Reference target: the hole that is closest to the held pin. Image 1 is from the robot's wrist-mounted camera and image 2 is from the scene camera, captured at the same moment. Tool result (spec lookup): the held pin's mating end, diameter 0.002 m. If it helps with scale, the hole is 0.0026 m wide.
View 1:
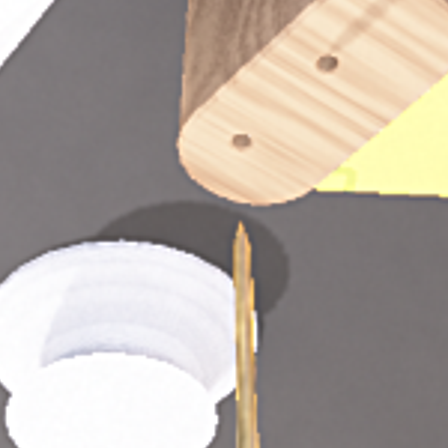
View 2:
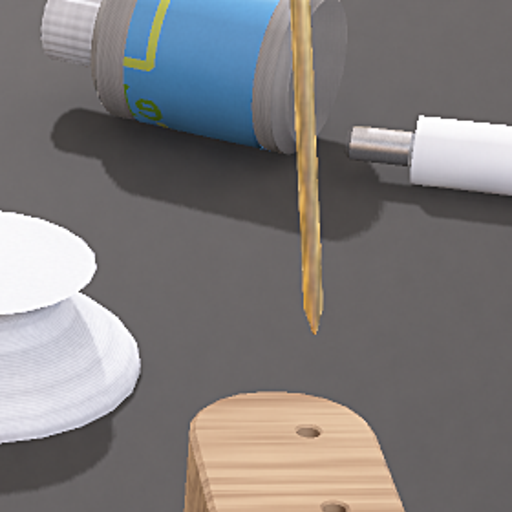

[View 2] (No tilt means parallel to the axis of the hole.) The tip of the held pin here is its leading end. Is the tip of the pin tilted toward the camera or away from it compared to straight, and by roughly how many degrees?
Toward the camera, 3°
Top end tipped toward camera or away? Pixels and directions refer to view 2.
away
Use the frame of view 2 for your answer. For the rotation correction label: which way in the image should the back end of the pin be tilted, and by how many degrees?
Right, 7°
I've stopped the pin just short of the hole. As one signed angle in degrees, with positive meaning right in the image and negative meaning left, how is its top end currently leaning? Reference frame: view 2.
-7°
